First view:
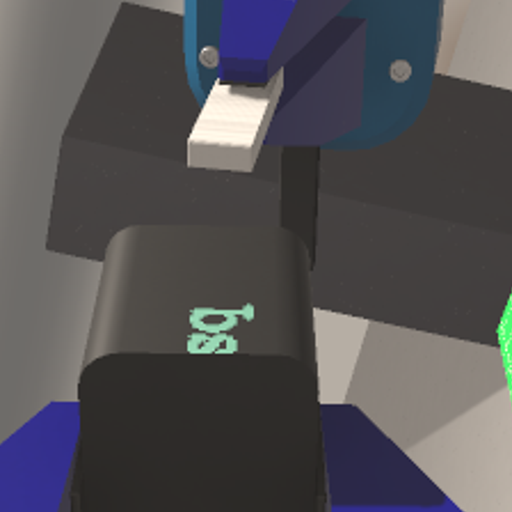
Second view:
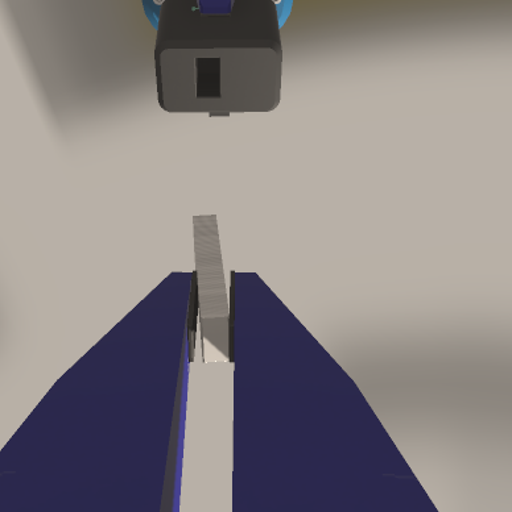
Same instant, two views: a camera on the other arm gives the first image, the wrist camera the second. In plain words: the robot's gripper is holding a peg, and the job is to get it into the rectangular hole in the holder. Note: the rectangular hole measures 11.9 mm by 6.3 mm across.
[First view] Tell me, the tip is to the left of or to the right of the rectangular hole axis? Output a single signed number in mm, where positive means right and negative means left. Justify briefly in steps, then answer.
Tip at [219, 157], rectangular hole at [215, 371]
Gap along the axis ≈ 61.8 mm
Pushed straight in, it lands at [206, 369]
Its miss has a component of 9.0 px left
Scale that way ≈ 8.4 px/mm
Offset = 9.0 / 8.4 = 1.1 mm
Answer: -1.1
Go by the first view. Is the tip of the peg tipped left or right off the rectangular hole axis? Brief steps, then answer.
Tip at [219, 157]
20 mm back along its center line: [242, 103]
If it were straight, that would be at [222, 110]
The difference has a component of 19.6 px right
At about 5.73 px/mm, that's 19.6 / 5.73 = 3.4 mm
Its back end leans asin(3.4 / 20) = 10° that way, so its tip points left
Answer: Left
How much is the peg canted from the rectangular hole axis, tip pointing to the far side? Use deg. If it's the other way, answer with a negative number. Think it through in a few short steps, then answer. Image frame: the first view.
Tip at [219, 157]
20 mm back along its center line: [242, 103]
If it were straight, that would be at [222, 110]
The difference has a component of 9.0 px to the near side
At about 5.42 px/mm, that's 9.0 / 5.42 = 1.7 mm
Its back end leans asin(1.7 / 20) = 5° that way, so its tip points to the far side
Answer: 5
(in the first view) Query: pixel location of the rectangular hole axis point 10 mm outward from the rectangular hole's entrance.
[217, 327]
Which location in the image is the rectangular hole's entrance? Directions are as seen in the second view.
[207, 78]
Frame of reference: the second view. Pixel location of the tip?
[205, 235]
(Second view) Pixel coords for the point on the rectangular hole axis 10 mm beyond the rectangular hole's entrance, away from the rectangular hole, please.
[207, 97]
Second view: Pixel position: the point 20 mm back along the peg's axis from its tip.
[211, 293]
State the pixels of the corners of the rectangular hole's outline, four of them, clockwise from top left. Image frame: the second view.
[195, 58], [218, 58], [219, 96], [196, 96]
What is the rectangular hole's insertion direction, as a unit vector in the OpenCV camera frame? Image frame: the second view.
[-0.02, -0.66, 0.75]
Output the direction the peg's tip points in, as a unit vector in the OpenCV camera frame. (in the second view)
[-0.09, -0.52, 0.85]
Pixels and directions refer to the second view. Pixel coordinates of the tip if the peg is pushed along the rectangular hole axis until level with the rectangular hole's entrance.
[208, 81]
